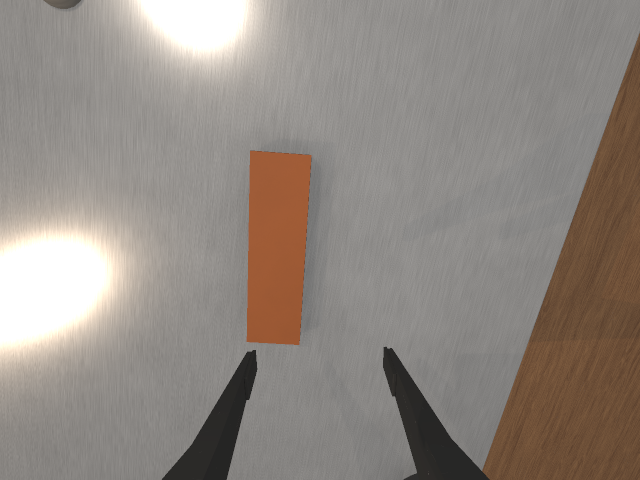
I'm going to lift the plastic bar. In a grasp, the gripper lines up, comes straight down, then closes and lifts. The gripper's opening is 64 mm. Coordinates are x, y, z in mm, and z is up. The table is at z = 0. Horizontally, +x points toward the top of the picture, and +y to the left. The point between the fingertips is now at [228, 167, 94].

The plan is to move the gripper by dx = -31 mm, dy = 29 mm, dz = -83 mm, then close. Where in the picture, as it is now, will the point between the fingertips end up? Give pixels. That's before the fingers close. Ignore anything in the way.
[280, 329]

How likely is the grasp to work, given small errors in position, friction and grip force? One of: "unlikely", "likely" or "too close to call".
likely

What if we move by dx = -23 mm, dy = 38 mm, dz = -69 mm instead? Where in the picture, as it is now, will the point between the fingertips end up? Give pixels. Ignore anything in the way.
[266, 328]

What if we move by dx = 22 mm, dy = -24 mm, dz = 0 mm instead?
[368, 318]

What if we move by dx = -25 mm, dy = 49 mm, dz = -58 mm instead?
[248, 340]

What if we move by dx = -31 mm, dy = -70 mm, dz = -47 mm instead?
[423, 356]
